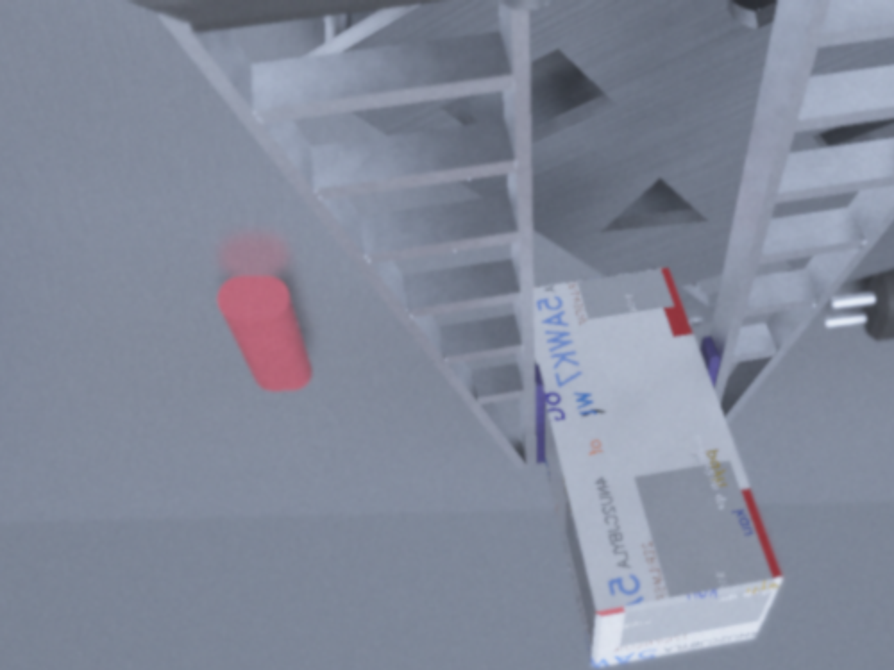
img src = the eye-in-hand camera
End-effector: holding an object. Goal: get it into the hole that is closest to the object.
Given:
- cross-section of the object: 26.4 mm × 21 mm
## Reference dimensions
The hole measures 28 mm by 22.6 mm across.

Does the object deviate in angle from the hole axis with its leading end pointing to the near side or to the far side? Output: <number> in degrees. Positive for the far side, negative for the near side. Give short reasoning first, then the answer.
If it were straight, the object would be seen about 67° from end-on
It's seen about 51° from end-on
Its tail end leans 67 - 51 = 16° to the near side, so its leading end points to the far side
Answer: 16

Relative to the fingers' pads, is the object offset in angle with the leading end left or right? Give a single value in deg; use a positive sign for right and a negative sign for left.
0

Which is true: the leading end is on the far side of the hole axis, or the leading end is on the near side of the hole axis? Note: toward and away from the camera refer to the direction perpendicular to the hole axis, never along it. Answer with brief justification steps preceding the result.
Leading end at (591, 315), hole at (529, 106)
Gap along the axis ≈ 48.5 mm
Pushed straight in, it lands at (568, 88)
Its miss has a component of 13.9 px to the near side
Scale that way ≈ 3.06 px/mm
Offset = 13.9 / 3.06 = 4.5 mm
Answer: near side

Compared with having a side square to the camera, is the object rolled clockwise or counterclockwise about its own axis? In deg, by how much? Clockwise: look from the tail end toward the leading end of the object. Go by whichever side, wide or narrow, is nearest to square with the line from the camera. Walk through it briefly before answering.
Across its leading end, its midline runs from (523, 326) to (658, 305)
Square to the camera, that would run from (525, 335) to (658, 295)
So it's rolled about 13° clockwise
Answer: 13 degrees clockwise

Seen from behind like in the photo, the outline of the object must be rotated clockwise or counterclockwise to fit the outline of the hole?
counterclockwise

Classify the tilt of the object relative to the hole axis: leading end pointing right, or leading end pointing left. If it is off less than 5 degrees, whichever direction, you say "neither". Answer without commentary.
left

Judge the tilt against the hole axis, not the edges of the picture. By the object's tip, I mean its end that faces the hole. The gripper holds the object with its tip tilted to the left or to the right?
The tip is tilted to the left.

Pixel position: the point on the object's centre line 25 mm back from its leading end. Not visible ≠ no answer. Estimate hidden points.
(624, 427)

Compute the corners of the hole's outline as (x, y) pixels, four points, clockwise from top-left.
(440, 107), (558, 48), (617, 105), (505, 155)

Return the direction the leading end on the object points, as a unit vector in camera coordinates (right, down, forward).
[-0.18, -0.81, 0.56]

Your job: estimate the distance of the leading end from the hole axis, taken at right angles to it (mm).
9.2
